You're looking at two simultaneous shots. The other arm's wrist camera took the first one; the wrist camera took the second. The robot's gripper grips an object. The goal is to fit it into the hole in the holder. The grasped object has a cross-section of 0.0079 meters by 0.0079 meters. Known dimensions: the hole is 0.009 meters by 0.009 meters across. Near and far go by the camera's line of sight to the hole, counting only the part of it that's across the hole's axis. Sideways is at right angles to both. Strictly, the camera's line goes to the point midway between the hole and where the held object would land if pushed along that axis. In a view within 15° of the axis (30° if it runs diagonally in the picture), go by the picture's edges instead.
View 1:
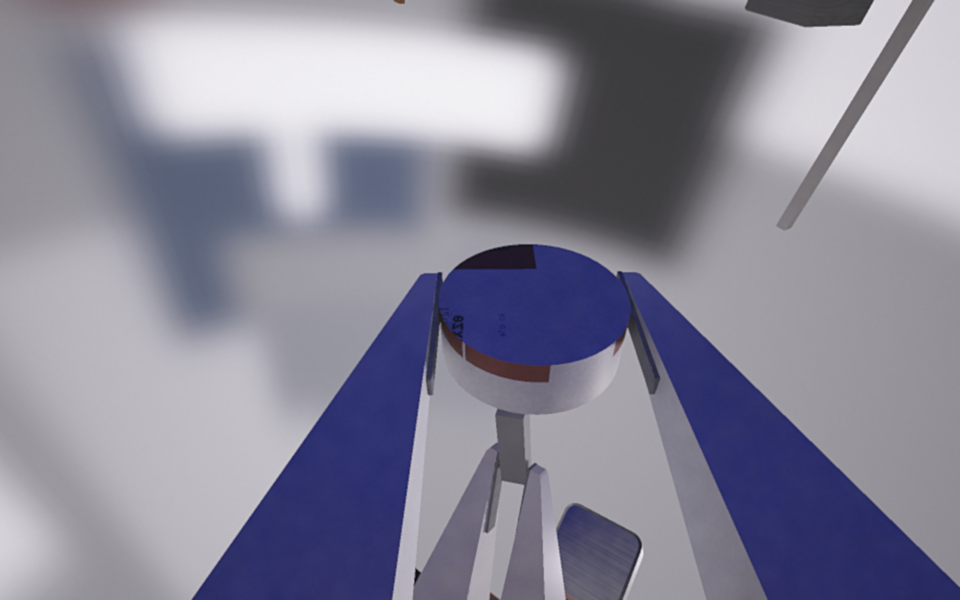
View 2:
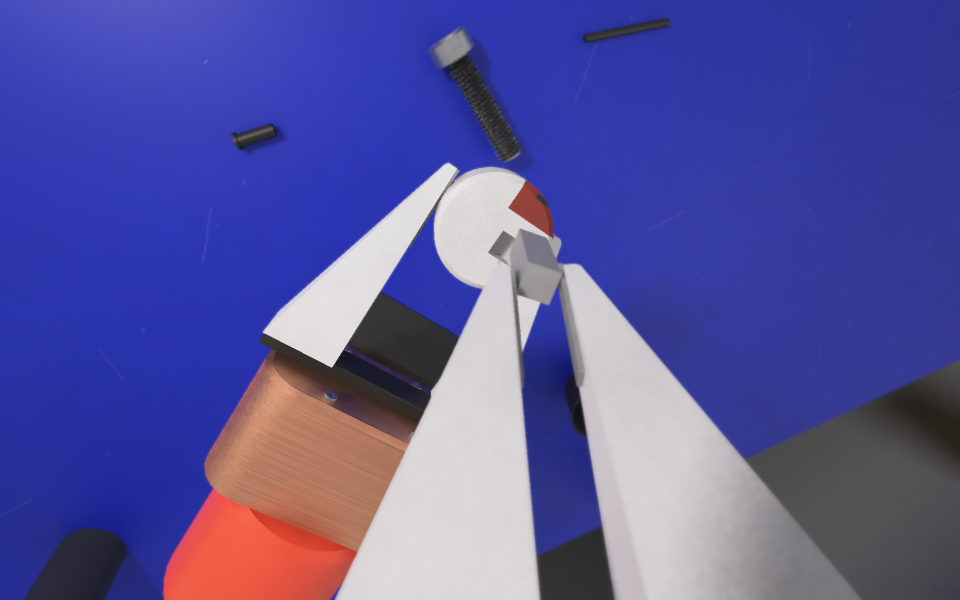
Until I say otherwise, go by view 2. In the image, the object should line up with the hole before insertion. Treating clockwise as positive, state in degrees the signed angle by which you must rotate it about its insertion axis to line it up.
+15°
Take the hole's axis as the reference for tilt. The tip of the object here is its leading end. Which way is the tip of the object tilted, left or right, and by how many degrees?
Right, 6 degrees
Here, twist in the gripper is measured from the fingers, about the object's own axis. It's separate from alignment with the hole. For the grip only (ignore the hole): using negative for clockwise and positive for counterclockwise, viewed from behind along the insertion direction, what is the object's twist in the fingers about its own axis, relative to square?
-21°
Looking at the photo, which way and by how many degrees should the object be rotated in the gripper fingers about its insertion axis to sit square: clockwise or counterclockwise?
counterclockwise, 21°
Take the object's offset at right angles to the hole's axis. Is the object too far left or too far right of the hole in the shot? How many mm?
Right, 5.9 mm
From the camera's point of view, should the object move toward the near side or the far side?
Toward the far side.
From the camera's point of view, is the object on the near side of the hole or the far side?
The near side.
